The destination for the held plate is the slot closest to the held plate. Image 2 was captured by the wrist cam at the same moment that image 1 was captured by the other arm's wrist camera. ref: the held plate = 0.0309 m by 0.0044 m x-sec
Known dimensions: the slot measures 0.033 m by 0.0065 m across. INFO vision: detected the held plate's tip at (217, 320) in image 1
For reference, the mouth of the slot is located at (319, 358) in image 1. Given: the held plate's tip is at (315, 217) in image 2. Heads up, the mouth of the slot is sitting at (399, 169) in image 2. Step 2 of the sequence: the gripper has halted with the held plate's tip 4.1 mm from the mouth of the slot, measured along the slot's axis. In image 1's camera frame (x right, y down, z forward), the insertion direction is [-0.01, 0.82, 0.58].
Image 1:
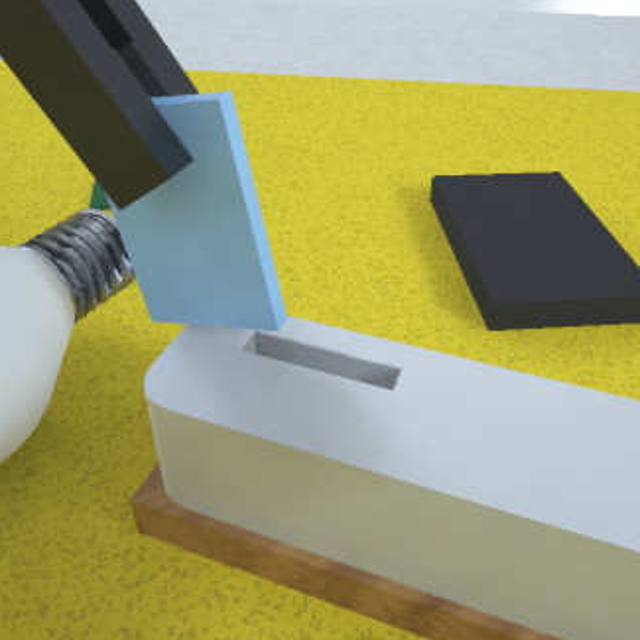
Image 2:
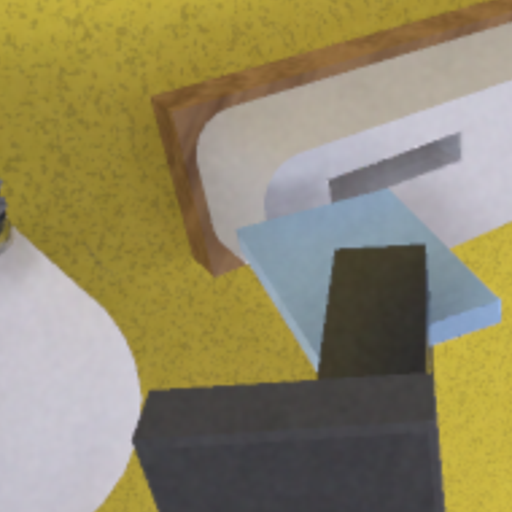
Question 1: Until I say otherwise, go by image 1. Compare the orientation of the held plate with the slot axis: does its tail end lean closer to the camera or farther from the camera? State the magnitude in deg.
Farther, 6°

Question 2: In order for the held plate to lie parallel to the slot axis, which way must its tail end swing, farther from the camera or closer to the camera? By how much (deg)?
Closer, 6°

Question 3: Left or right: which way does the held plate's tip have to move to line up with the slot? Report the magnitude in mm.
Right, 20.7 mm

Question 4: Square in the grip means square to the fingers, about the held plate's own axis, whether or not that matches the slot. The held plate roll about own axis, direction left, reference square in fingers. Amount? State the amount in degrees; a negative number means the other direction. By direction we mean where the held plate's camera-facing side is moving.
0

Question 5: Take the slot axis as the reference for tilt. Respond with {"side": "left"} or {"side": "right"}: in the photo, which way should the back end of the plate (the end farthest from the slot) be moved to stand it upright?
{"side": "right"}

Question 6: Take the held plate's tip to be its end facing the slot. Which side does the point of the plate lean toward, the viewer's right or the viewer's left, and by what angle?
The viewer's right, 10°

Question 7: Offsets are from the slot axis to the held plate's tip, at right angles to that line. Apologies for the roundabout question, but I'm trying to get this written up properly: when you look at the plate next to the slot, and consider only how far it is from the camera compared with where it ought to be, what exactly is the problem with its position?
It's too far from the camera

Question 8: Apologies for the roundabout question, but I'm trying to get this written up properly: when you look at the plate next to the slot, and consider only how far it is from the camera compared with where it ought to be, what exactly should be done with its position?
Move it closer to the camera
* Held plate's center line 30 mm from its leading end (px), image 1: (177, 189)
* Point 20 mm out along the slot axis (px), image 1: (319, 278)
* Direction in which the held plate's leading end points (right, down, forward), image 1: [0.17, 0.85, 0.50]
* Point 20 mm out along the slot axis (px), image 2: (457, 204)
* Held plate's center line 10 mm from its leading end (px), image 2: (333, 239)
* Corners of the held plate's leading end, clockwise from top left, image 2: (235, 228), (387, 187), (389, 207), (240, 249)
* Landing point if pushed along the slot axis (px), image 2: (305, 210)
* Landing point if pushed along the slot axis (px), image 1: (219, 335)

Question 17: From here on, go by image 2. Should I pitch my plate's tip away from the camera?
No.

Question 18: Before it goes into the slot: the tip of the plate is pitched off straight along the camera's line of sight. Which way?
Away from the lens

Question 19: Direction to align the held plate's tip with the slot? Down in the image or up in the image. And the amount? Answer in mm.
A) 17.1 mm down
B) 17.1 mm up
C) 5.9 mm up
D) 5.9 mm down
B

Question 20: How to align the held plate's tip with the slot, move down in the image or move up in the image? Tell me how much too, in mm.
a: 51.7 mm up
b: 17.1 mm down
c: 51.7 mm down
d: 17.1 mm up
d
